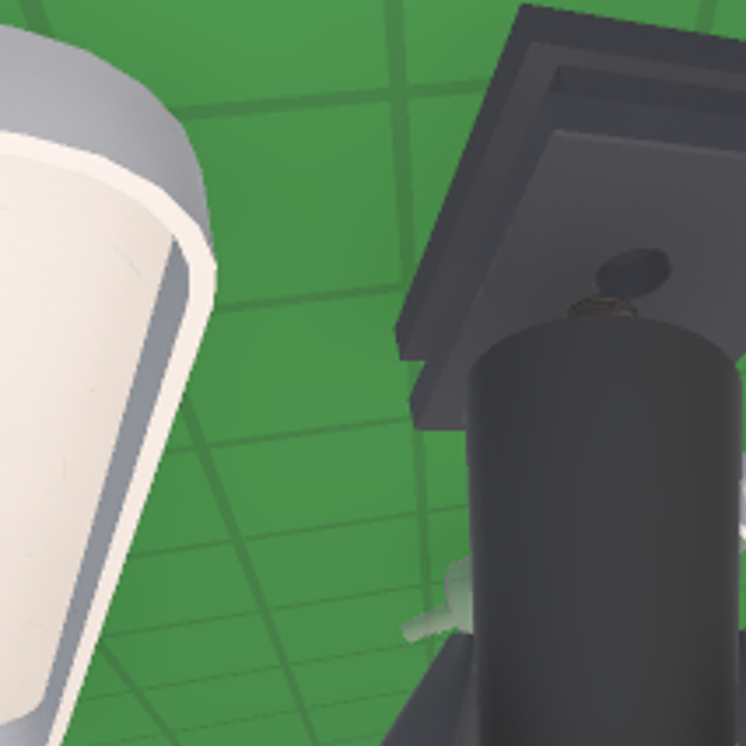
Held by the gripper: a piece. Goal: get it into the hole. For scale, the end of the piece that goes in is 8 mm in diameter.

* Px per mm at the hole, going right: 9.4
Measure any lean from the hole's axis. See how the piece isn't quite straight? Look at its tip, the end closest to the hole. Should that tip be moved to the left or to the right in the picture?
Left
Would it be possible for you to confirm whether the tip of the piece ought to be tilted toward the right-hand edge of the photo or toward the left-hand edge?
It ought to be tilted toward the left-hand edge.
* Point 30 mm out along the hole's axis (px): (700,527)
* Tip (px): (602,316)
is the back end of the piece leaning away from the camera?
no
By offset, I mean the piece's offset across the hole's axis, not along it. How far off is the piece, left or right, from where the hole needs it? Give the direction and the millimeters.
4.3 mm left
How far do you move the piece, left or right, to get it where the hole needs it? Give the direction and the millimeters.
4.3 mm right
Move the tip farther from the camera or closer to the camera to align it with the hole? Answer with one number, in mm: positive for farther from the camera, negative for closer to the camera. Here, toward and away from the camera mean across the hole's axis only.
-1.4
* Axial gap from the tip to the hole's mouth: 2.9 mm
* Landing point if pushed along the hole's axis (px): (596,293)
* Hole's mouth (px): (633,274)
